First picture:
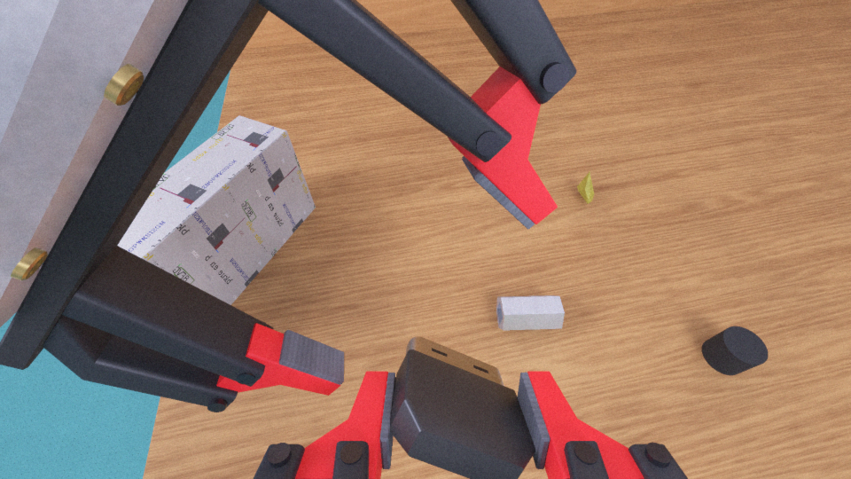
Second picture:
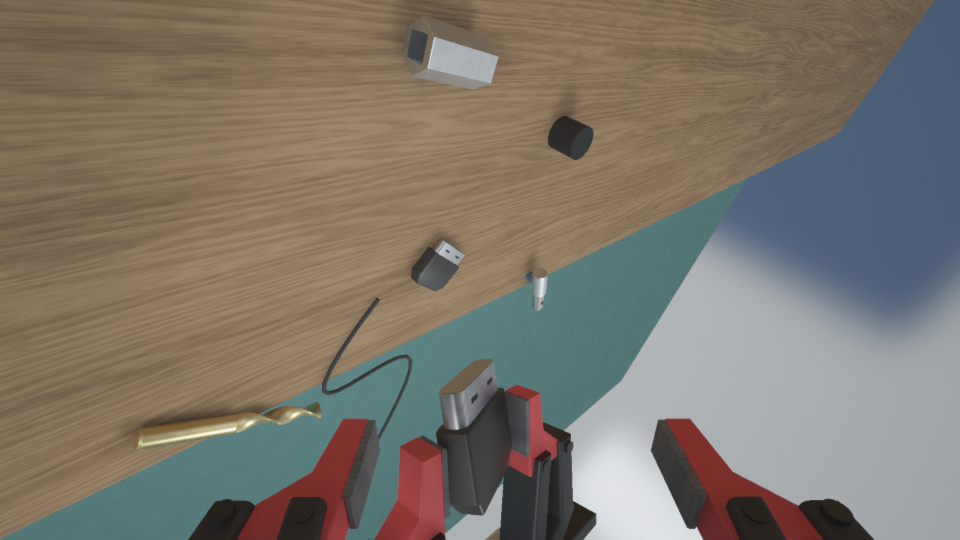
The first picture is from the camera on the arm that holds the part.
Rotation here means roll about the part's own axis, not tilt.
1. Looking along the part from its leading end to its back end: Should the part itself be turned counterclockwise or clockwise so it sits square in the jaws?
Clockwise
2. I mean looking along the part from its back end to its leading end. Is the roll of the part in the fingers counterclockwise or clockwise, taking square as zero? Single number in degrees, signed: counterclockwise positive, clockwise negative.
-25
